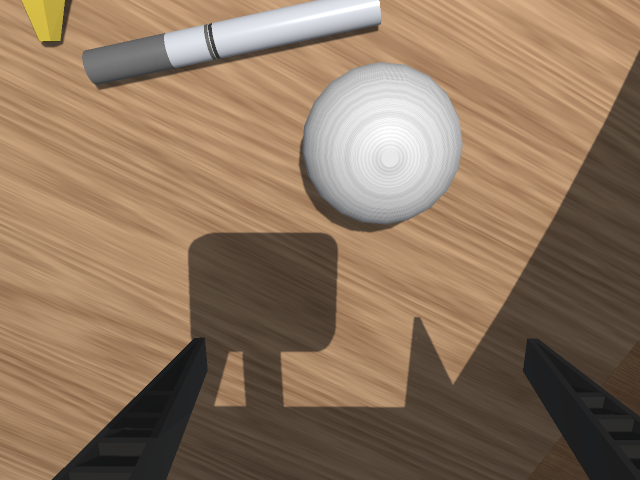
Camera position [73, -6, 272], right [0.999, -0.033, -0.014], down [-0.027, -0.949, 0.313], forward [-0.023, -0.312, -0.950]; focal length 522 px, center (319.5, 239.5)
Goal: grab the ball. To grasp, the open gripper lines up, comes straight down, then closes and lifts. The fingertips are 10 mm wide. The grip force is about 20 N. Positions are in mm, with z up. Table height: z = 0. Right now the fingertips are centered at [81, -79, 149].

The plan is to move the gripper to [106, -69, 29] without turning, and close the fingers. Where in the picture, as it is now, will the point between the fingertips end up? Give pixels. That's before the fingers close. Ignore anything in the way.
[398, 205]

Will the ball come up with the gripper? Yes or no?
No
